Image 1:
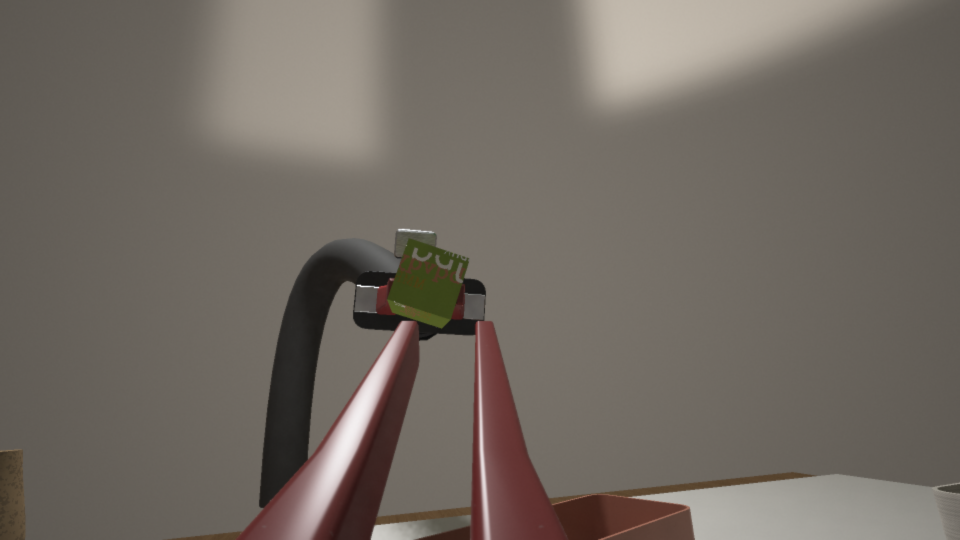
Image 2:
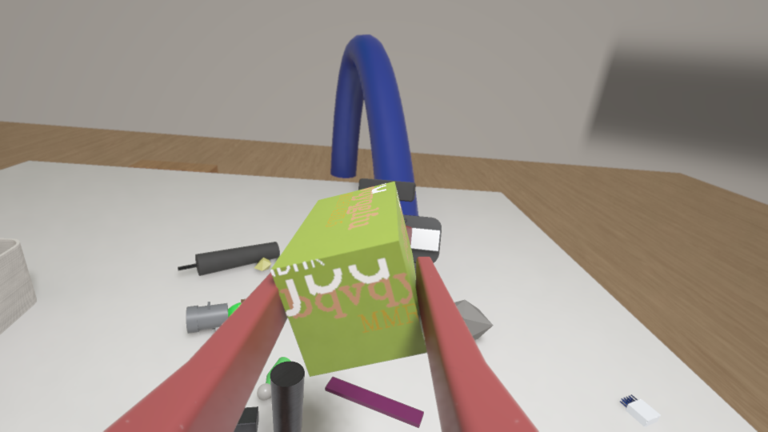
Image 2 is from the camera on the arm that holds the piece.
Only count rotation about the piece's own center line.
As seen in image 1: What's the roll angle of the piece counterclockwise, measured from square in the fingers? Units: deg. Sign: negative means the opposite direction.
-14
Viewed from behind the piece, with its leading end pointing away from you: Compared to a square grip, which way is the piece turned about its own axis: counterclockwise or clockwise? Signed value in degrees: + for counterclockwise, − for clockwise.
14
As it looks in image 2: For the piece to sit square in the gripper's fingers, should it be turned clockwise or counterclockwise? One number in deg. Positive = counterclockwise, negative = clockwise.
-14
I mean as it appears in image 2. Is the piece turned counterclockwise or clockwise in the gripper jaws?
counterclockwise
